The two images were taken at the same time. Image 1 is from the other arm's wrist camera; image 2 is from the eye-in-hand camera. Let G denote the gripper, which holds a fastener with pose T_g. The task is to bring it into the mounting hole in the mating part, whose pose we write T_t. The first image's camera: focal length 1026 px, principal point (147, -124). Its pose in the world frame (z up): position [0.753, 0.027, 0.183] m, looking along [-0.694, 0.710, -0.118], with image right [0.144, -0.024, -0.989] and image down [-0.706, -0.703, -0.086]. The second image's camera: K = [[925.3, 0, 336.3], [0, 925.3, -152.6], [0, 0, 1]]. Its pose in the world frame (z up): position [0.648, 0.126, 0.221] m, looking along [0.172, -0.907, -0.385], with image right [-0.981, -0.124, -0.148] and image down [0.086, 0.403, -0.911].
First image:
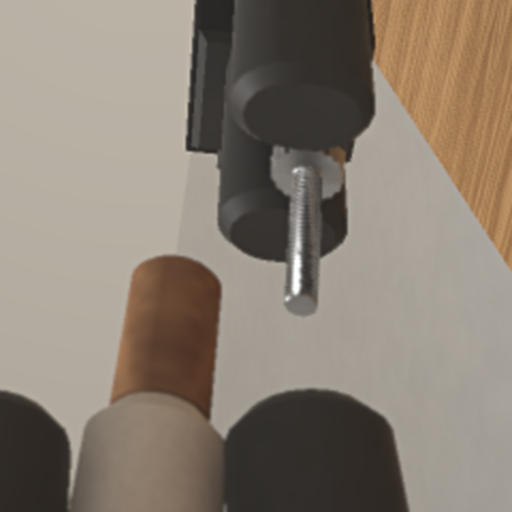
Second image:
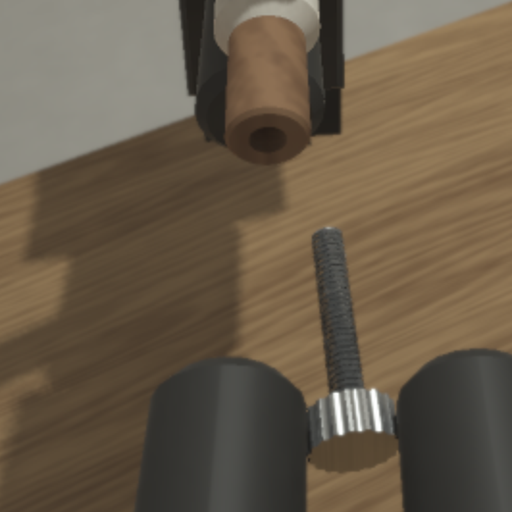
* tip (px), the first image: (300, 306)
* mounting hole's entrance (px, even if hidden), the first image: (176, 280)
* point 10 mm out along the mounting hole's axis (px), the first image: (189, 185)
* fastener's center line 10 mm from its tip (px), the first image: (305, 216)
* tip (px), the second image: (326, 235)
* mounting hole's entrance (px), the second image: (268, 139)
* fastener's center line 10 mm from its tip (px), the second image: (340, 345)
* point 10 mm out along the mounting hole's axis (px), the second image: (268, 243)
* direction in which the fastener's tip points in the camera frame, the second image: [-0.13, -0.57, 0.81]
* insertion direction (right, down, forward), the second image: [-0.07, -0.55, 0.83]
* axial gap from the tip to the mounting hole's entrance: 0.0025 m
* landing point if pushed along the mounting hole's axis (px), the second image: (325, 211)
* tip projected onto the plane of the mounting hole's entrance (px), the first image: (300, 332)

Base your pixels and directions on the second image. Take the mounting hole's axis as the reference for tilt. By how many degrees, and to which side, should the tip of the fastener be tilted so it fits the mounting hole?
3° to the right

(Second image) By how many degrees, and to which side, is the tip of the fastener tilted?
3° to the left

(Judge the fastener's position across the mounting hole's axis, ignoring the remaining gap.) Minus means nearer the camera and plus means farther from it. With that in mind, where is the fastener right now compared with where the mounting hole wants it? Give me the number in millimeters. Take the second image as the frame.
+10.6 mm

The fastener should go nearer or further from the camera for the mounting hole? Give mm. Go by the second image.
Nearer, 10.6 mm.

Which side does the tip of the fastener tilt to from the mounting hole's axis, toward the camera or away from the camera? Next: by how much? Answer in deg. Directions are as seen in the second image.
2° toward

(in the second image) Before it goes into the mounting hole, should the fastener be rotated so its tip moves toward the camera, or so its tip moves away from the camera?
It should be rotated so its tip moves away from the camera.

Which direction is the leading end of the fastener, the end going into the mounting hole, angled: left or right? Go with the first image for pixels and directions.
left

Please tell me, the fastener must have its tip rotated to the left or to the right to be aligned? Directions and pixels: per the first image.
To the right.
